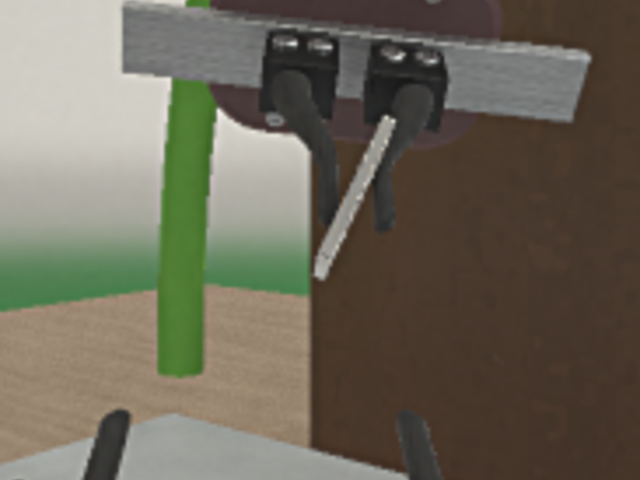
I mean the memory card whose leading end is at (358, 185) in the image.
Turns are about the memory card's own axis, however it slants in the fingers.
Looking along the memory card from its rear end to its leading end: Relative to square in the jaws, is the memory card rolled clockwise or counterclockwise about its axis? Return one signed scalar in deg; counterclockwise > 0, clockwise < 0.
+20
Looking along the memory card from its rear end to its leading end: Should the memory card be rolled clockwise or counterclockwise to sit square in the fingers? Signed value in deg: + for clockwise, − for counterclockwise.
+20
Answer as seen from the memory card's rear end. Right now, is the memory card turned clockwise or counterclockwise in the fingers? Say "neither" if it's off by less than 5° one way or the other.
Counterclockwise
